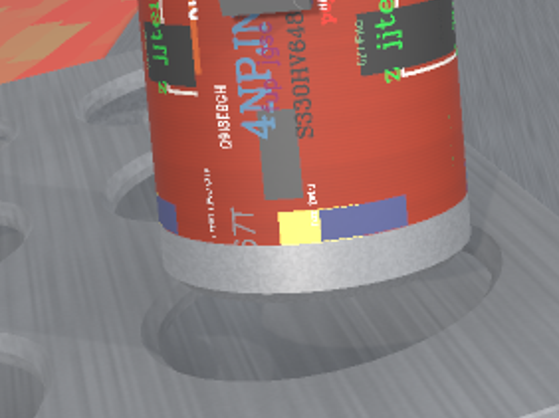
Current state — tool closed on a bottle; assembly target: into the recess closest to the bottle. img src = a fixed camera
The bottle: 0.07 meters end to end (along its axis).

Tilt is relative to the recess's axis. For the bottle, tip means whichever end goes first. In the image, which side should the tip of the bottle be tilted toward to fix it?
Right
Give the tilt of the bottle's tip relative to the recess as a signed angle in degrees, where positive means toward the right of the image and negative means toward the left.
-7°
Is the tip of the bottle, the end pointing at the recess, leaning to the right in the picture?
No
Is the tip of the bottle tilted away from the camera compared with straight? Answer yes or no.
no
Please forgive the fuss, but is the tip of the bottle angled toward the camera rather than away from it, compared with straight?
Yes
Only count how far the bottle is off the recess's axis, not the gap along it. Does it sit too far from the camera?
Yes.
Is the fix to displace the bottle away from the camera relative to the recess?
No
